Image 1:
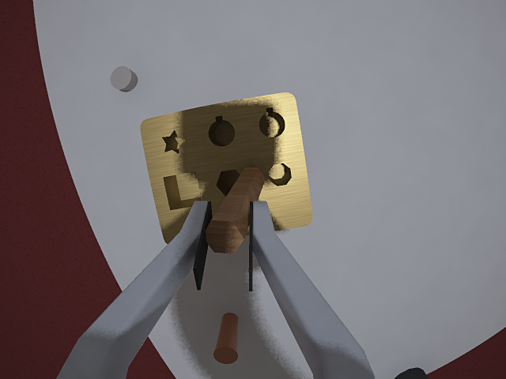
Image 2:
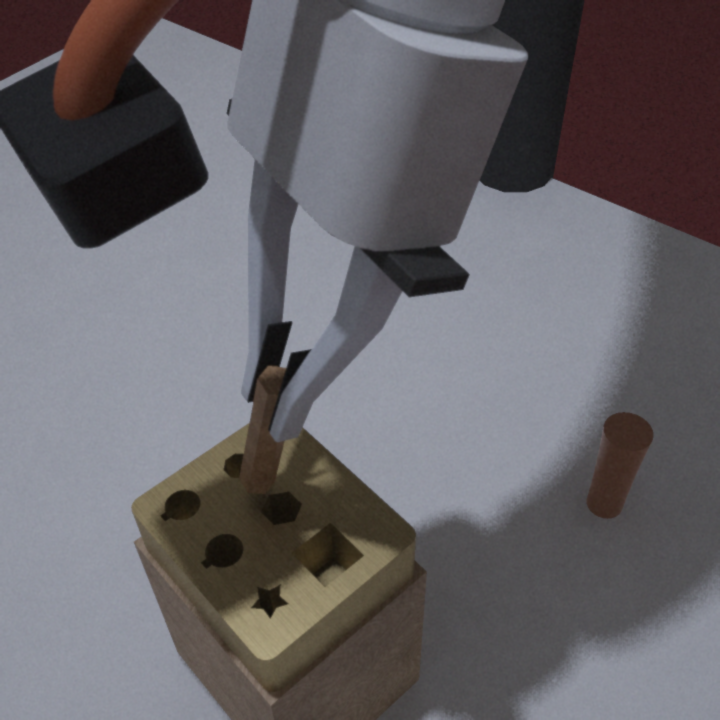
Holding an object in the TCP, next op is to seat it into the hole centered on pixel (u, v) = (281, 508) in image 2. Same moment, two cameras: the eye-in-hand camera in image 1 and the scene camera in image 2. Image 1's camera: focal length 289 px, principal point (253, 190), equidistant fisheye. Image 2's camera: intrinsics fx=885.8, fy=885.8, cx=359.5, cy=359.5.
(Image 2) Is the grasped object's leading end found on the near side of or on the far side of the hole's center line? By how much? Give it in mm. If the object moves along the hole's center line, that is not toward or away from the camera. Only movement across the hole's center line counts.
10.1 mm to the far side
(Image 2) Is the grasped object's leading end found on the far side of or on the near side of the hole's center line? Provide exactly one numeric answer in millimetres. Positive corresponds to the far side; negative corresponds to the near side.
+10.1
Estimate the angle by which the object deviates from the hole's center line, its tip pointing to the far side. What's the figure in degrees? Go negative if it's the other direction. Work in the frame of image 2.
+5
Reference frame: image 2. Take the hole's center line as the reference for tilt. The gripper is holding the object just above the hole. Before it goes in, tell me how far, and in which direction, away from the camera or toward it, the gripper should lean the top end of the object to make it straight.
5 degrees, away from the camera
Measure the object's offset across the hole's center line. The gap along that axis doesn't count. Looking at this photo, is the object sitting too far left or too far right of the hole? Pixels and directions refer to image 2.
It's sitting too far left.
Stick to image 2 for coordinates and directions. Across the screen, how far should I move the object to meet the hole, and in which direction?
7.7 mm to the right
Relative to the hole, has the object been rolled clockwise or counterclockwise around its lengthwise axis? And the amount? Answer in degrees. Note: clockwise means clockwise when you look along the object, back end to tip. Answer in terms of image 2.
9 deg clockwise
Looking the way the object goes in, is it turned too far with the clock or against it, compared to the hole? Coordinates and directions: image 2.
With it
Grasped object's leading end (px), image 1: (252, 178)
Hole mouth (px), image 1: (230, 183)
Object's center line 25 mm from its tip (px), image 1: (243, 195)
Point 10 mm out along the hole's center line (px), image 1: (228, 186)
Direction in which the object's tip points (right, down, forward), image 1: [0.15, -0.34, 0.93]
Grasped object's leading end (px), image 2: (257, 479)
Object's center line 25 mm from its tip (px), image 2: (264, 444)
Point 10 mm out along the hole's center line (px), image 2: (279, 493)
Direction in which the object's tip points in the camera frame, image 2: [-0.20, 0.64, 0.74]
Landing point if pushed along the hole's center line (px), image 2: (259, 490)
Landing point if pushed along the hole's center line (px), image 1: (252, 176)
